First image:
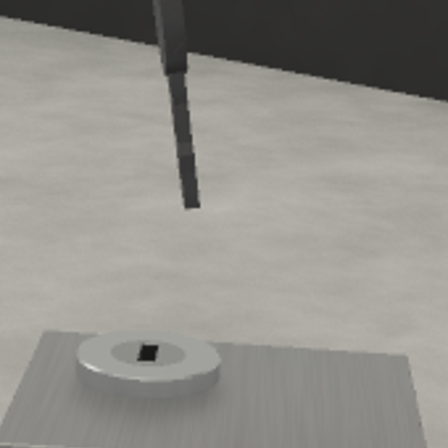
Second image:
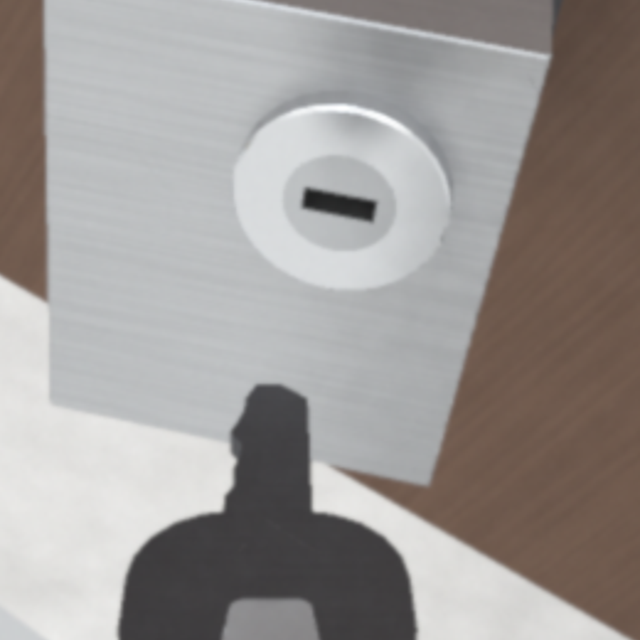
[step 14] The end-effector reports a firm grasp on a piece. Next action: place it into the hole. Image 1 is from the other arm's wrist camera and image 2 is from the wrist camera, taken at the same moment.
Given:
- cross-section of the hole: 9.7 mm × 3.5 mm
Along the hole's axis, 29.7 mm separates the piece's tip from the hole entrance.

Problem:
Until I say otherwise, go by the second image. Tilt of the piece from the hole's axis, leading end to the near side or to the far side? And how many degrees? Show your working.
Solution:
Leading end at (268, 393)
30 mm back along its center line: (267, 568)
If it were straight, that would be at (210, 601)
The difference has a component of 38.8 px to the near side
At about 6.42 px/mm, that's 38.8 / 6.42 = 6.0 mm
Its rear end leans asin(6.0 / 30) = 12° that way, so its leading end points to the far side
=> far side, 12 degrees
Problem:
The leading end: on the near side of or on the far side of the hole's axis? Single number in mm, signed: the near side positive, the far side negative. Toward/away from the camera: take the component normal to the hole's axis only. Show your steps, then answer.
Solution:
The second image: leading end at (268, 393), hole at (339, 204)
The first image: leading end at (192, 208), hole at (148, 353)
Let g be the gap along the axis, d the offset away from the second image's camera, and s the offset to the right in the second image
s ≈ -2.3 mm
In the second image it looks 23.1 mm out along the axis: 0.57 g + 0.82 d + 0.01 s = 23.1
In the first image it looks 26.9 mm out along the axis: 0.94 g - 0.05 d + 0.33 s = 26.9
Solving: g = 29.8 mm, d = 7.5 mm
=> -7.5
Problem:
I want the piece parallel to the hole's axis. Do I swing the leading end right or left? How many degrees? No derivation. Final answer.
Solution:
right, 9 degrees
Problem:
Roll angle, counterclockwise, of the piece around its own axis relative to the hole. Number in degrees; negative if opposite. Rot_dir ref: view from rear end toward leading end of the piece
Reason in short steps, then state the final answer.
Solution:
Across its leading end, its midline runs from (256, 393) to (279, 393)
Matched to the hole, that would run from (256, 392) to (279, 395)
So it's rolled about 7° counterclockwise
=> 7
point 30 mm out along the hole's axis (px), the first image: (154, 200)
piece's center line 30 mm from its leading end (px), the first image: (171, 37)
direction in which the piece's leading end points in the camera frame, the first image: [0.13, 0.95, 0.30]
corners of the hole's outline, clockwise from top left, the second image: (304, 186), (377, 200), (373, 222), (300, 208)
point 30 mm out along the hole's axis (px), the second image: (299, 354)
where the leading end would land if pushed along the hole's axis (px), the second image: (310, 244)
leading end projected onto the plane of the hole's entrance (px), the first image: (183, 360)
